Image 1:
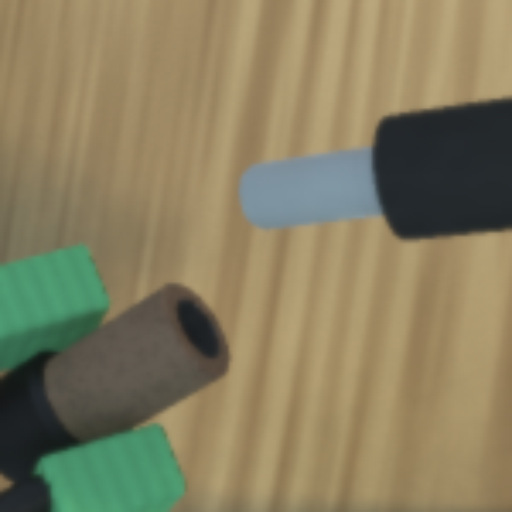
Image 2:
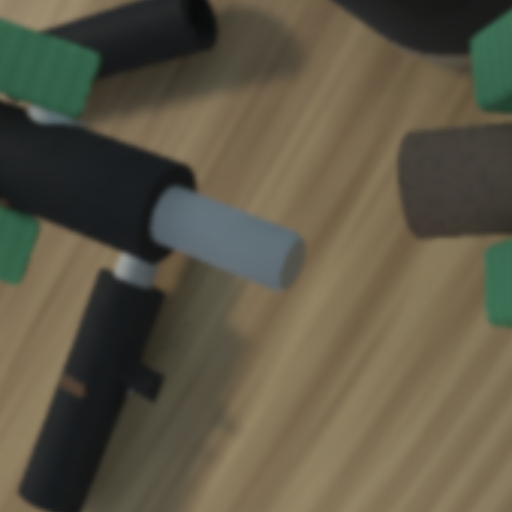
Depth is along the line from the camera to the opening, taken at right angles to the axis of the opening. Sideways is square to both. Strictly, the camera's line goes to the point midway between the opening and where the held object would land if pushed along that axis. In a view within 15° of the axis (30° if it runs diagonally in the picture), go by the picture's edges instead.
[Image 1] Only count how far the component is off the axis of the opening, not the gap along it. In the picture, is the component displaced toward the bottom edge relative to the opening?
No
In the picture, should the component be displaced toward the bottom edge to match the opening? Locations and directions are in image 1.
Yes
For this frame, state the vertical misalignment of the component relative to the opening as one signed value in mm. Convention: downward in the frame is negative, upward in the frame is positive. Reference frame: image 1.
+9.2 mm
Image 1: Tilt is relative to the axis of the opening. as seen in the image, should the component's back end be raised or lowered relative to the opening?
it should be raised.
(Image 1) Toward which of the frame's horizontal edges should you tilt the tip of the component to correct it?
Toward the bottom edge
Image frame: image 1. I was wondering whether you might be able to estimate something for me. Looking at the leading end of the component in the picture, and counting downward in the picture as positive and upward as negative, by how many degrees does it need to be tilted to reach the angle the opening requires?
+22°
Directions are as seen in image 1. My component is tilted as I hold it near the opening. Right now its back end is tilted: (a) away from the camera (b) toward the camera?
b
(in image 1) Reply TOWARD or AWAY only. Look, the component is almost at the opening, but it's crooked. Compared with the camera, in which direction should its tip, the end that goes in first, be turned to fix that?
TOWARD
